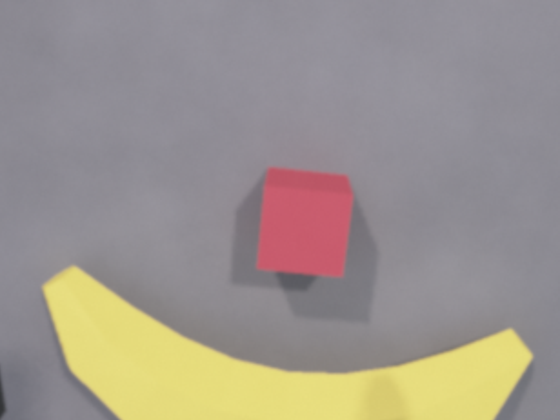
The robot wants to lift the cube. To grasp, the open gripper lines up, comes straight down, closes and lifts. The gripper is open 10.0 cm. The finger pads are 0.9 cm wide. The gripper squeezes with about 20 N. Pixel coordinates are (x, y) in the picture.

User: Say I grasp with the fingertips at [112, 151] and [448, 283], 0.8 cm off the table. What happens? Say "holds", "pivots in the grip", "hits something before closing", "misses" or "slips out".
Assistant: holds
